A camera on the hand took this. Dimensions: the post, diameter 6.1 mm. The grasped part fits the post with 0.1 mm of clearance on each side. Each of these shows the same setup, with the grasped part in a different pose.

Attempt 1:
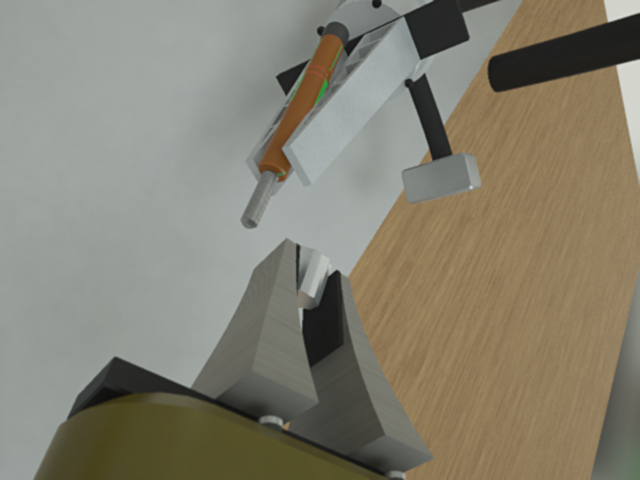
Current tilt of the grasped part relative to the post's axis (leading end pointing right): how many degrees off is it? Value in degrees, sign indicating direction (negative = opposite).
0
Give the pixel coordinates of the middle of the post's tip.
(247, 226)
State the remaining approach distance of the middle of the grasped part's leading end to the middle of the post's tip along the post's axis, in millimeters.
2.6 mm

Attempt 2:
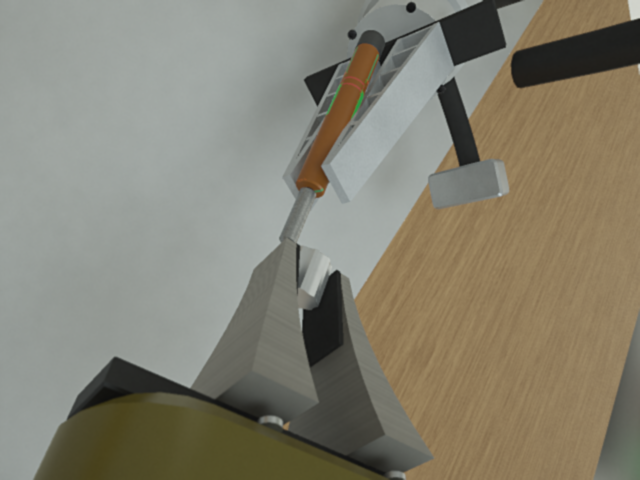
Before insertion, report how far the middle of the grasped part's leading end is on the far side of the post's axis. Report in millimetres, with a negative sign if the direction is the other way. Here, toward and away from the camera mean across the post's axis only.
1.2
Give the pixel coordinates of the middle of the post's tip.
(285, 244)
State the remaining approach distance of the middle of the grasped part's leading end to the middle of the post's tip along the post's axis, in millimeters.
0.8 mm

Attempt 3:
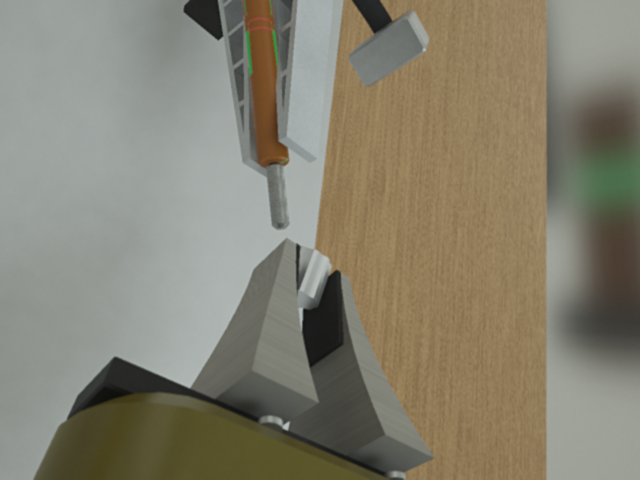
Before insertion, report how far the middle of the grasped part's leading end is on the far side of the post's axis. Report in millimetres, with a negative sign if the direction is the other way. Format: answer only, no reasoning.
-1.0
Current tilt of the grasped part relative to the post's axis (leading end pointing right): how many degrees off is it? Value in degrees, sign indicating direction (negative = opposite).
25
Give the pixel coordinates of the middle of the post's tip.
(281, 228)
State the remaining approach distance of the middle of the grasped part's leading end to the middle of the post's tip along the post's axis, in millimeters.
11.3 mm

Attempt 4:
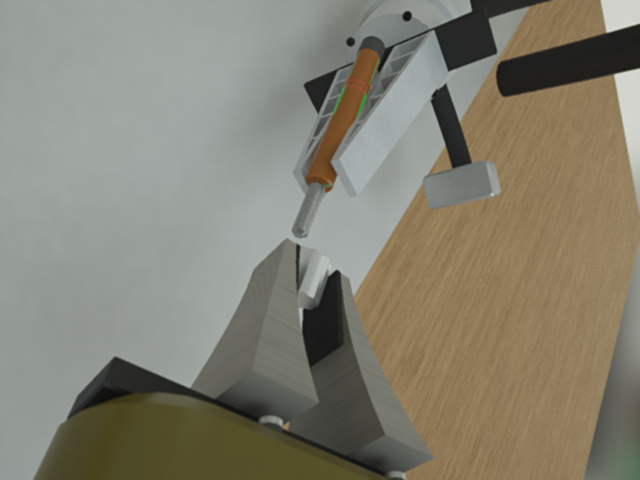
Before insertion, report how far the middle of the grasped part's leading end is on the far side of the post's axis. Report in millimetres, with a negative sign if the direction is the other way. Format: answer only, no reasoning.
-3.8
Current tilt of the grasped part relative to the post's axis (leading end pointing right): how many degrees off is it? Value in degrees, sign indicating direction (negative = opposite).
0
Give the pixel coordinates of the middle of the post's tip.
(298, 235)
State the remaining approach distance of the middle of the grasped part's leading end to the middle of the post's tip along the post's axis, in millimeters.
8.4 mm

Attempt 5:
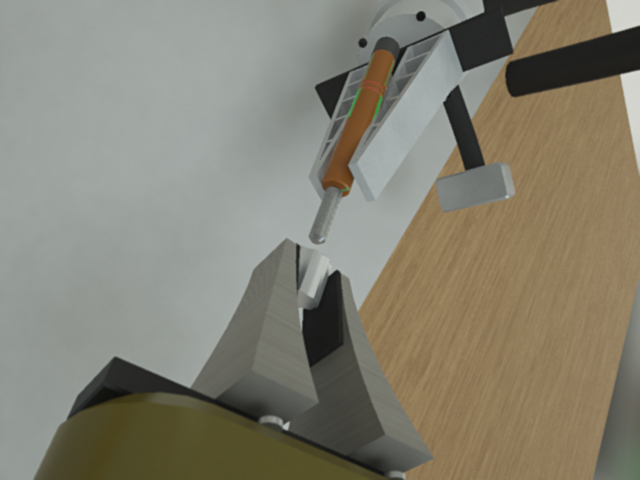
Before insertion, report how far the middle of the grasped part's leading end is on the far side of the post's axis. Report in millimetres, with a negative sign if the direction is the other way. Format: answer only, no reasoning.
0.0
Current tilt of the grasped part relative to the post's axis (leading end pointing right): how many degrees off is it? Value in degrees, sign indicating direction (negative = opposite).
0
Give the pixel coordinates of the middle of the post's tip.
(315, 242)
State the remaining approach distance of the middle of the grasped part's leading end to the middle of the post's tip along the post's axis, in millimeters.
6.6 mm

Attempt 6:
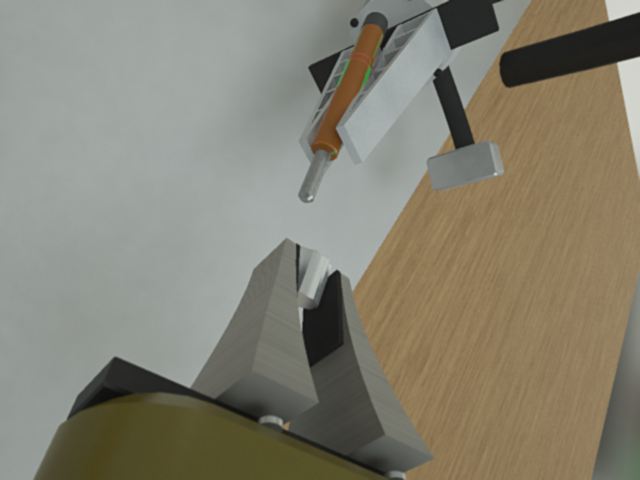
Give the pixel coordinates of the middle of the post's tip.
(304, 200)
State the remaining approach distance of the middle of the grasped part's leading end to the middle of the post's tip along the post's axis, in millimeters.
21.4 mm

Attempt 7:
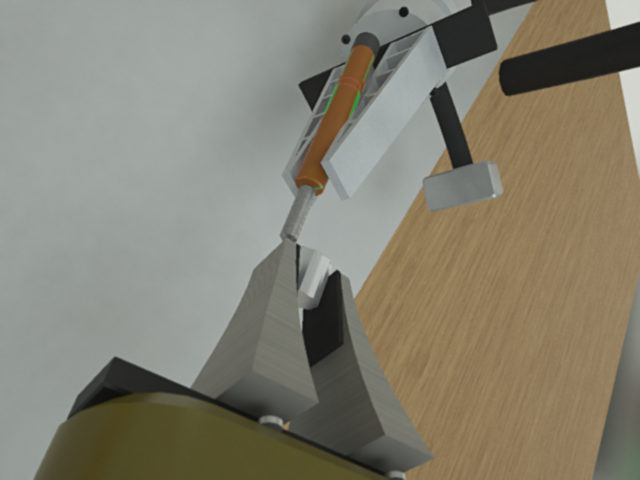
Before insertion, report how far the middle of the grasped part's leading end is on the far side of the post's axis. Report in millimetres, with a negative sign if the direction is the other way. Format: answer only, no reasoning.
1.8
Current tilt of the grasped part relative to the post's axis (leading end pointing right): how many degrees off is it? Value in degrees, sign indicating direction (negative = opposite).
1
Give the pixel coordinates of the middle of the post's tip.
(286, 241)
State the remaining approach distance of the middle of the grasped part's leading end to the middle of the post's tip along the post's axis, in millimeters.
1.9 mm

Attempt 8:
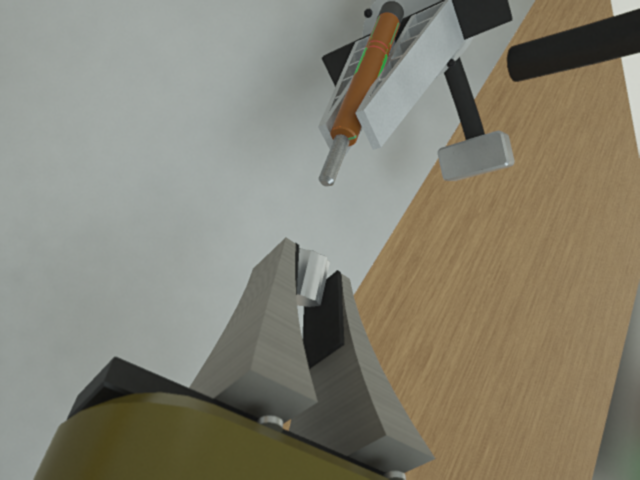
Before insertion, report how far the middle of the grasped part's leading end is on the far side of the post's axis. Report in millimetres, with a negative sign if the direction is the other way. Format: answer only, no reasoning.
-1.1
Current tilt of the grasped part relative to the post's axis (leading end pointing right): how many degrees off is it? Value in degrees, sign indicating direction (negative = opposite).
-7
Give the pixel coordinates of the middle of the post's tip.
(325, 183)
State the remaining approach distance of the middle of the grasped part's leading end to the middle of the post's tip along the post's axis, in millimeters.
30.8 mm
